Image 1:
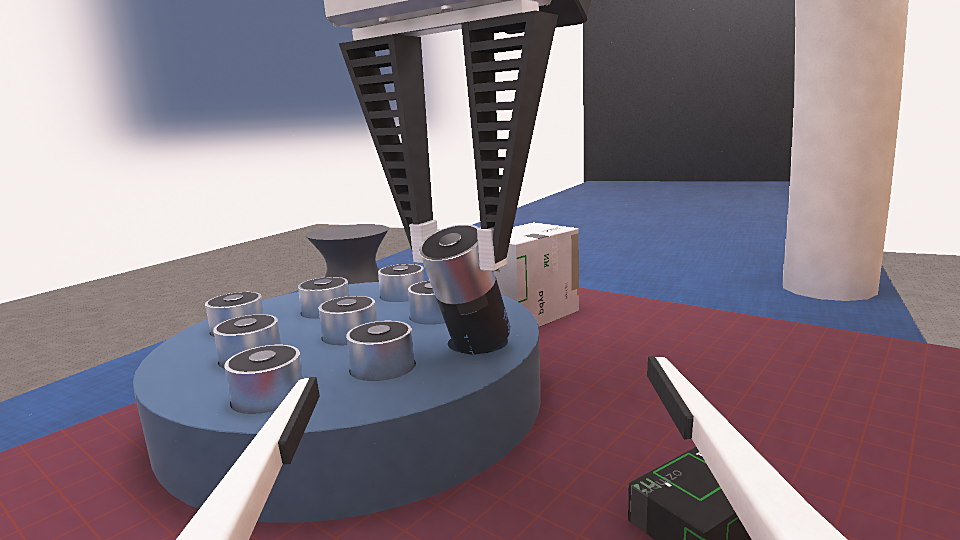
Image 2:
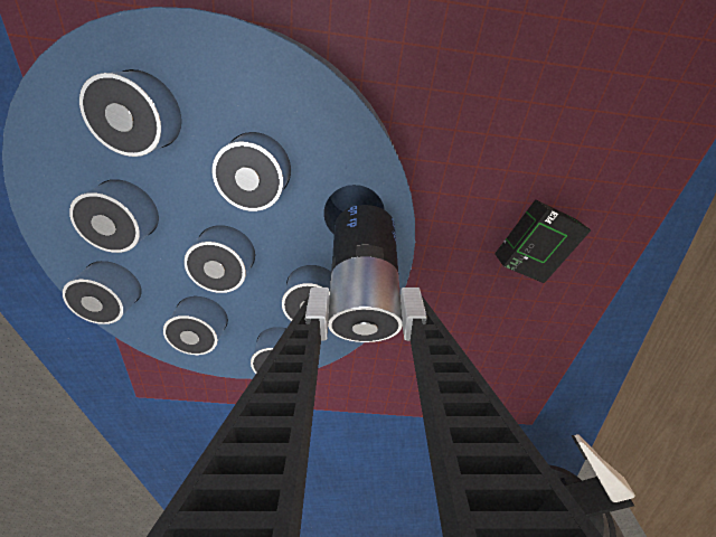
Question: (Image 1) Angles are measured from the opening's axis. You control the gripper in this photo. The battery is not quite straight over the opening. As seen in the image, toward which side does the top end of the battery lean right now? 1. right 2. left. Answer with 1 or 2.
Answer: 2
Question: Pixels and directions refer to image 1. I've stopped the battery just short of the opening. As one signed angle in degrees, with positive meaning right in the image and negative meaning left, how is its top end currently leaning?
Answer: -12°
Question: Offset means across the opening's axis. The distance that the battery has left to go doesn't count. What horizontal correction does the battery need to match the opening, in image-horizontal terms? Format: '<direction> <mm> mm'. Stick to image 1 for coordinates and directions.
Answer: left 2 mm
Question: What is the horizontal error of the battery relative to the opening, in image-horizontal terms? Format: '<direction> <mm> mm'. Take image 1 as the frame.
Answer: right 2 mm
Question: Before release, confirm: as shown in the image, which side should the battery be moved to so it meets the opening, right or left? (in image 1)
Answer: Left
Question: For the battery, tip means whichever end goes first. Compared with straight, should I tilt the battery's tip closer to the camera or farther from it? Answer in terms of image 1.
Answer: Closer to the camera.
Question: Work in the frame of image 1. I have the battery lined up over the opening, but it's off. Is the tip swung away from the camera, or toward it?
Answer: Away from the camera.
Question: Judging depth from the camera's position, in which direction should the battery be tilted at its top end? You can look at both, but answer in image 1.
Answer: Away from the camera's position
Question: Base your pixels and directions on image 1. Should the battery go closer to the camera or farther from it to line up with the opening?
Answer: Farther
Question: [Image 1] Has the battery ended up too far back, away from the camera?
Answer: No
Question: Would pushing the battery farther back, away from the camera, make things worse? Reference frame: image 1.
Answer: No
